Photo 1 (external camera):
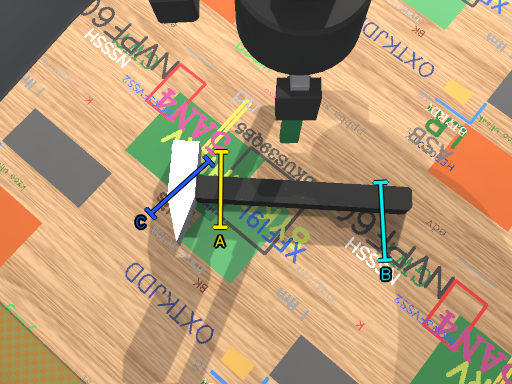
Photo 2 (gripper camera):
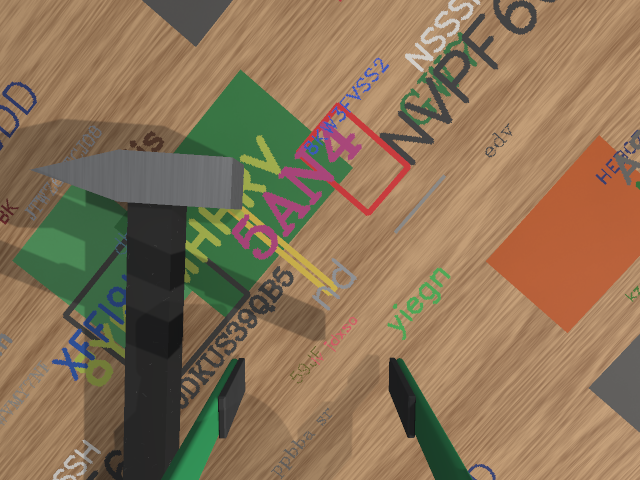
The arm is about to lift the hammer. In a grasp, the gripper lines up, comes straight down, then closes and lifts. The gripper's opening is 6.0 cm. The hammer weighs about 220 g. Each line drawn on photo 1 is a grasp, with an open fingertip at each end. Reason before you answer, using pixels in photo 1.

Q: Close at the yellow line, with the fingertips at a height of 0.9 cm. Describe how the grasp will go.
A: Open fingertips: (221, 151) and (220, 227)
Way in: clear.
The fingers overlap it by 0.6 cm from their tips.
Width at the pads: 1.8 cm
Once gripped, the pads press on it head-on.
Weight: about 220 g
Center of mass: (198, 185), 1.8 cm horizontally from the middle of where it's gripped
The pads can hold that.
Answer: It's held firmly, and lifts cleanly.
